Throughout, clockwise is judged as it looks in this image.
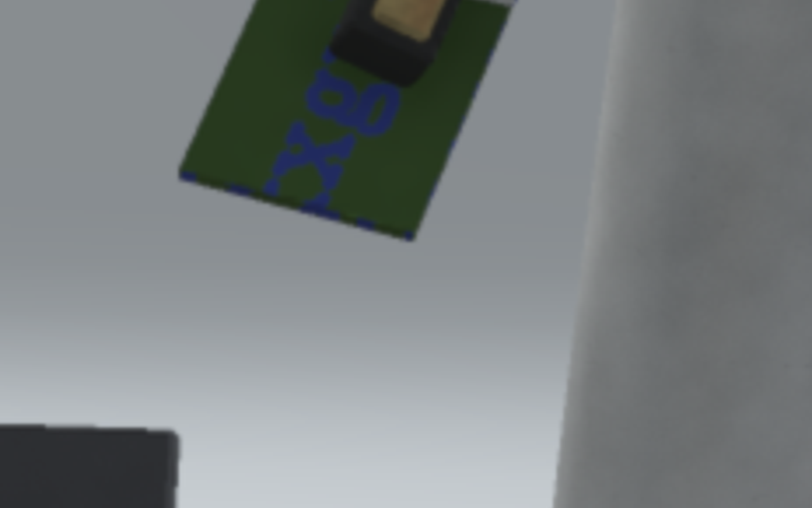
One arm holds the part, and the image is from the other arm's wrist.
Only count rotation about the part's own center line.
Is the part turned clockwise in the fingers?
no
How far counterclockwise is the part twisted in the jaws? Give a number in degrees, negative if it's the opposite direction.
+20
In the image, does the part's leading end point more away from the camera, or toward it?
toward
